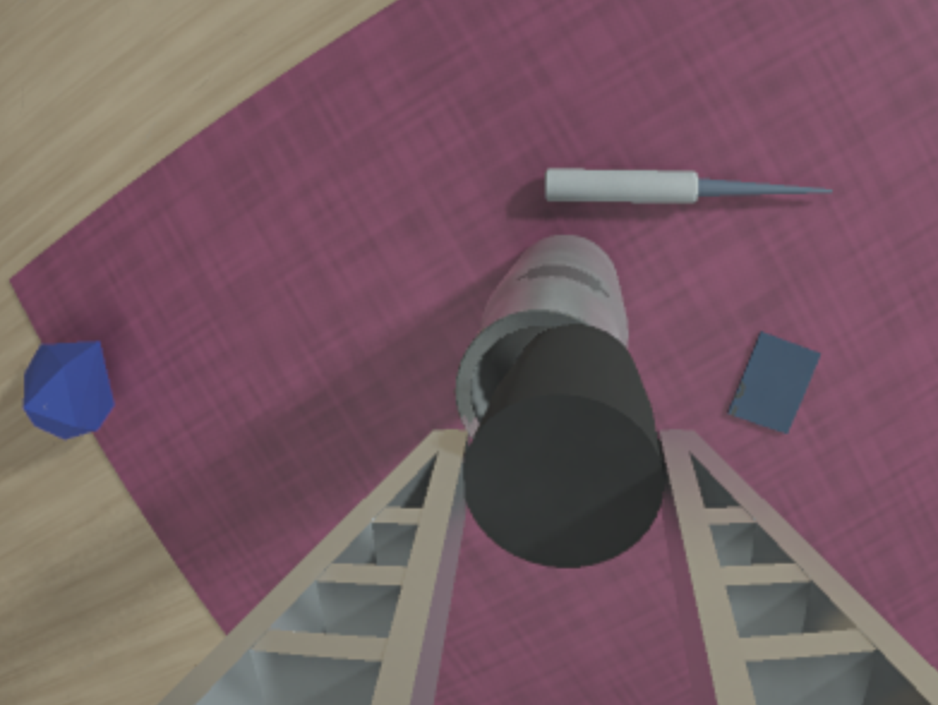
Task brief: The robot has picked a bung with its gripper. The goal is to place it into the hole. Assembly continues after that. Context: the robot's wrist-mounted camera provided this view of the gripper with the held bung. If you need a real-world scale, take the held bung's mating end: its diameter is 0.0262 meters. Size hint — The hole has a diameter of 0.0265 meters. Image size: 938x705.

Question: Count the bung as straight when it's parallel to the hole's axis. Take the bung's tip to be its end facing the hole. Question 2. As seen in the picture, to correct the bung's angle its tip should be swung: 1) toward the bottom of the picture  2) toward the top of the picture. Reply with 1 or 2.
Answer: 1
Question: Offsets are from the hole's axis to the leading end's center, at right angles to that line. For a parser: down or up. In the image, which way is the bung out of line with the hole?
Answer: up
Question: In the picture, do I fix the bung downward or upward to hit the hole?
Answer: Fix it downward in the picture.
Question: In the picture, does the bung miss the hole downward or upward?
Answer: It misses upward in the picture.
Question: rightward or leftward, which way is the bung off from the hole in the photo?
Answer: rightward
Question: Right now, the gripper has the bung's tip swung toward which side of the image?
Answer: Right
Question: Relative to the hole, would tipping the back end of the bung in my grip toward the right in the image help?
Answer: Yes
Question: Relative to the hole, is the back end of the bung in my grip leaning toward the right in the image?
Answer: No
